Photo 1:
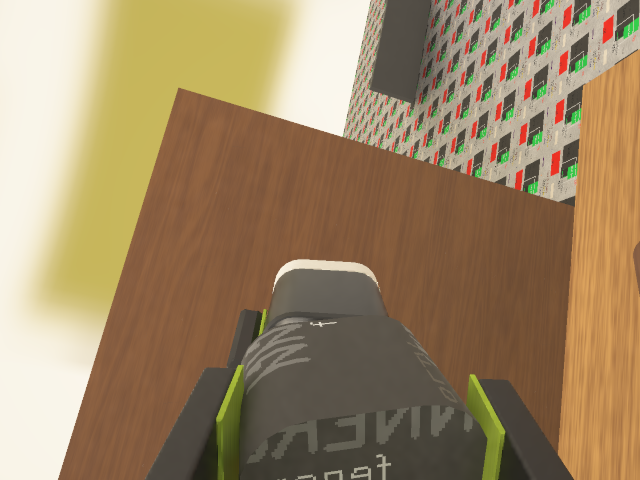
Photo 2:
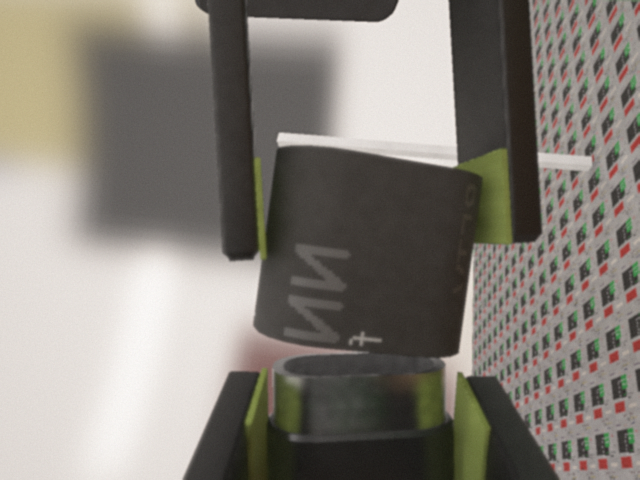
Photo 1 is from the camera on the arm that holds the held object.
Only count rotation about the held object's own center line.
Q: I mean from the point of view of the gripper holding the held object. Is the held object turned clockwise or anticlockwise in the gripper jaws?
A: anticlockwise
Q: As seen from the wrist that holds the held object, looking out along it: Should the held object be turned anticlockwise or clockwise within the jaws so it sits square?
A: clockwise
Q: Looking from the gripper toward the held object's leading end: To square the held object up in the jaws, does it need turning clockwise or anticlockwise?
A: clockwise
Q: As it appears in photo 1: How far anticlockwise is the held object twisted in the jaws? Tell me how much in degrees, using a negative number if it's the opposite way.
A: 4
